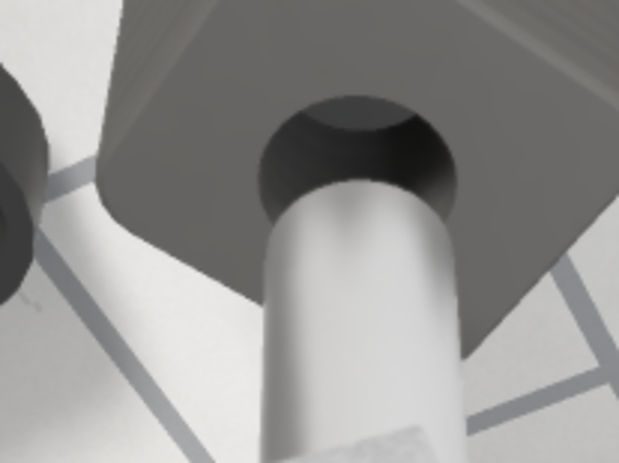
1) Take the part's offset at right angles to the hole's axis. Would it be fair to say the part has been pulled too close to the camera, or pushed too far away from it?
pulled
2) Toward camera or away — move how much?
1.5 mm away from the camera.
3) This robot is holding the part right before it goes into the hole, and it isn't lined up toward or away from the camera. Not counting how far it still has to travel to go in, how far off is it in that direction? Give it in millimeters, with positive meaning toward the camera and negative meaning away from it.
+1.5 mm
